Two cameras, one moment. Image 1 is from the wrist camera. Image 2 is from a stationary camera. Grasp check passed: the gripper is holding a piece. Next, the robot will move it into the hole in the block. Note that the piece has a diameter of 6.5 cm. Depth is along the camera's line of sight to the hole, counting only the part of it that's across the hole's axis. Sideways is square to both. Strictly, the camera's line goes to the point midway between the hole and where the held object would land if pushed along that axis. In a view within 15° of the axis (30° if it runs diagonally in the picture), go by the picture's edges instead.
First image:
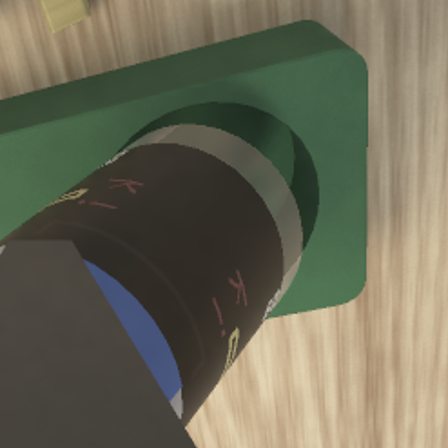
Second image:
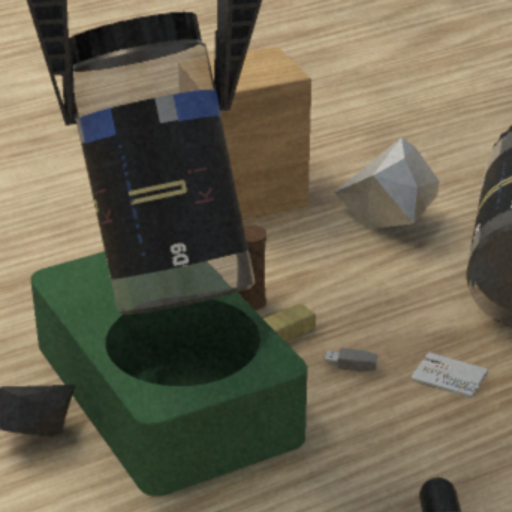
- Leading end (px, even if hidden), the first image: (197, 229)
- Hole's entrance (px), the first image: (204, 217)
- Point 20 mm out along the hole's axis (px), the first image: (212, 243)
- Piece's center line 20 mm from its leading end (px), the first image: (168, 259)
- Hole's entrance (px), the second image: (182, 339)
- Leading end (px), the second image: (187, 300)
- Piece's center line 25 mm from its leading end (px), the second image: (176, 247)
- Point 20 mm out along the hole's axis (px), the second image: (181, 303)
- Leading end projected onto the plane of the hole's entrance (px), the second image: (188, 332)
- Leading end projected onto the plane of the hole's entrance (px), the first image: (190, 206)
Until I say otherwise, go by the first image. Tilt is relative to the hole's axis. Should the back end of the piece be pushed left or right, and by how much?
Right, 30°
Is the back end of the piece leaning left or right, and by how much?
Left, 30°
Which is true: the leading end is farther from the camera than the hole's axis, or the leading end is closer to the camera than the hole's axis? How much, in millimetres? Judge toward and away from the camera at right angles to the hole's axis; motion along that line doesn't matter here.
5.3 mm closer
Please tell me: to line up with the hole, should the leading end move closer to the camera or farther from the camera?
Farther
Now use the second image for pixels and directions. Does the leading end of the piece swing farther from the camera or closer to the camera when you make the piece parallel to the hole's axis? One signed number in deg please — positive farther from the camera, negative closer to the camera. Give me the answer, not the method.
30
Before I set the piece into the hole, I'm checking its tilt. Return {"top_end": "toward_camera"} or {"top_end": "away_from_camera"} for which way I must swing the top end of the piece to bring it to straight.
{"top_end": "toward_camera"}
